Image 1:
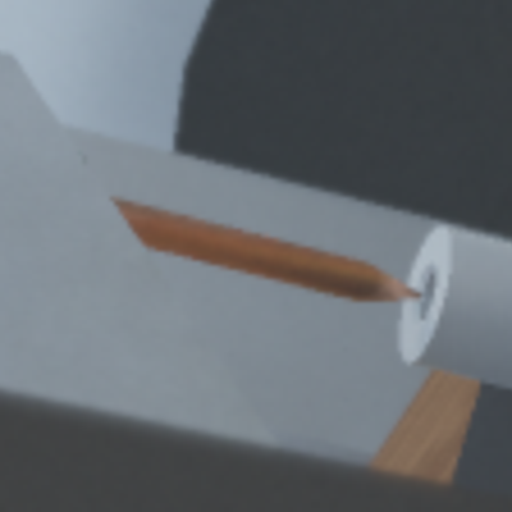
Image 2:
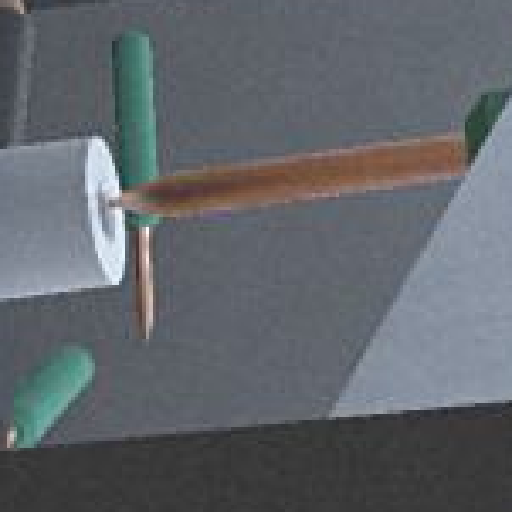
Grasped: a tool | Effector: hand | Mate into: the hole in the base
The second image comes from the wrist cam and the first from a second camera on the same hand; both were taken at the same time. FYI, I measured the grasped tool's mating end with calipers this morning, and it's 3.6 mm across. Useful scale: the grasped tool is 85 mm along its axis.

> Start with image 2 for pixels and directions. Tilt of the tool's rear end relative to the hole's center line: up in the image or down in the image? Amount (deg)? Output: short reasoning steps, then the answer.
Tip at (107, 204)
20 mm back along its center line: (348, 170)
If it were straight, that would be at (348, 171)
The difference has a component of 0.5 px up in the image
At about 12.08 px/mm, that's 0.5 / 12.08 = 0.0 mm
Its rear end leans asin(0.0 / 20) = 0° that way
Answer: 0 degrees
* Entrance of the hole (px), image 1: (424, 293)
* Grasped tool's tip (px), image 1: (421, 296)
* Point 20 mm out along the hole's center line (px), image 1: (203, 237)
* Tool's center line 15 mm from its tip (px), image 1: (255, 254)
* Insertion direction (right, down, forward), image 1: [0.97, 0.25, 0.03]
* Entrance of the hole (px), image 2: (106, 210)
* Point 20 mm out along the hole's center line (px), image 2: (347, 177)
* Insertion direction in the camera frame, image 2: [-0.99, 0.13, -0.02]
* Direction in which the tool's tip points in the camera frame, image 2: [-0.99, 0.14, -0.02]
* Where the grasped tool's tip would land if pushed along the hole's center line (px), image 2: (105, 204)
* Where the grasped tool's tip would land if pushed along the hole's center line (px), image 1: (422, 297)

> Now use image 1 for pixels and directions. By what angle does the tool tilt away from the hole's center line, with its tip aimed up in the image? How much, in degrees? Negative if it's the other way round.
0
